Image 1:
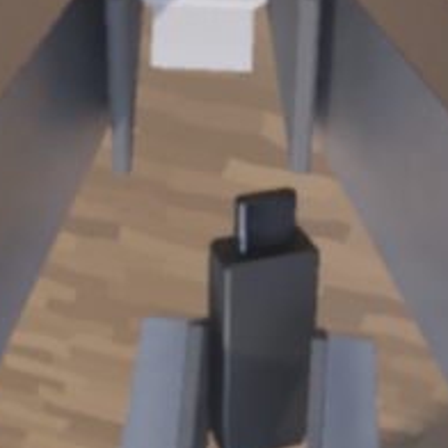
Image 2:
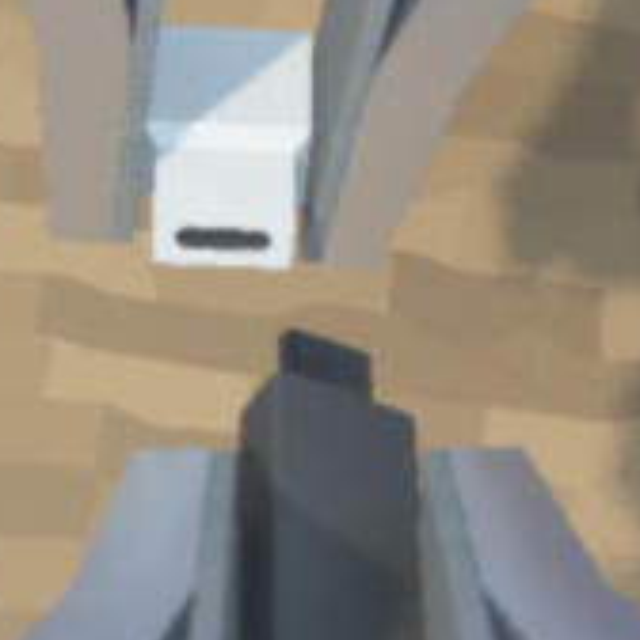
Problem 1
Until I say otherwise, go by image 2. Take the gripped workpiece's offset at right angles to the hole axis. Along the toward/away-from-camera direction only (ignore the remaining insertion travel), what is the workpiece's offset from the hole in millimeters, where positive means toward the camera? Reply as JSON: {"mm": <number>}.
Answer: {"mm": 4}

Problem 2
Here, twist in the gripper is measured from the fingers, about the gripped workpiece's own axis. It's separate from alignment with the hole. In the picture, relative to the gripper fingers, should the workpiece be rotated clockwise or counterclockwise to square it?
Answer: It should be rotated counterclockwise.

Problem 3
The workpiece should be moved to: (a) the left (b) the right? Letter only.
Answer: a

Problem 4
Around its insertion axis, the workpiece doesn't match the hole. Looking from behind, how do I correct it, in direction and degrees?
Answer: Counter-clockwise by 24°

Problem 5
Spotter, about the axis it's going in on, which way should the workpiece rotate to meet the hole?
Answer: Counterclockwise
